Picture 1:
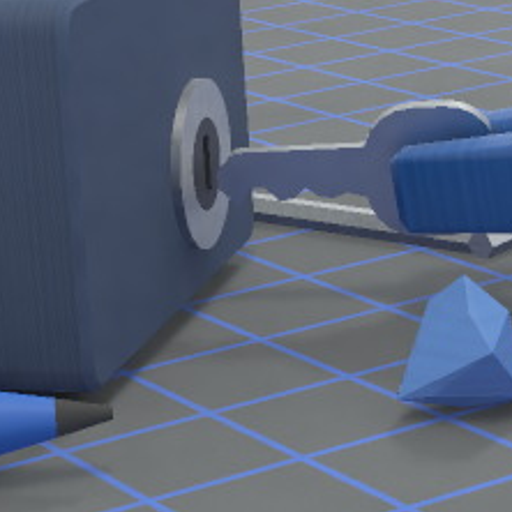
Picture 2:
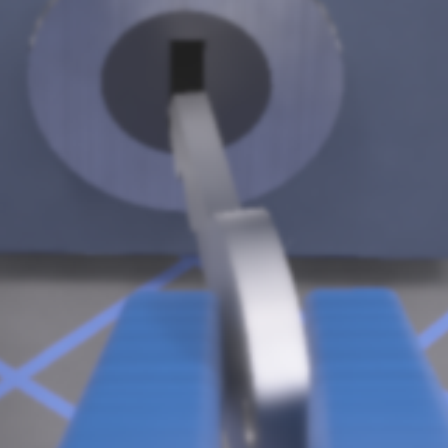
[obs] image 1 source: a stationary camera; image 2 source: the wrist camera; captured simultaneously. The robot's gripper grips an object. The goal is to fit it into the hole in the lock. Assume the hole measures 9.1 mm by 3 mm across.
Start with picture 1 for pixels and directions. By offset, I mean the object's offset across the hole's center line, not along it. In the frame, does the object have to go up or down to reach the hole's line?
It has to go up in the frame.

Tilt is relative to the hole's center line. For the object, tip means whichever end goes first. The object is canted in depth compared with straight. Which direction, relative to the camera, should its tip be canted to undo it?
Away from the camera

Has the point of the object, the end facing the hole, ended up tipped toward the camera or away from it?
Toward the camera

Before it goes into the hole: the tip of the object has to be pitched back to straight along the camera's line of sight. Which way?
Away from the lens

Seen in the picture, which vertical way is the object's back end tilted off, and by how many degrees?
Up, 3°

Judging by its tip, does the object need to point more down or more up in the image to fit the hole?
up
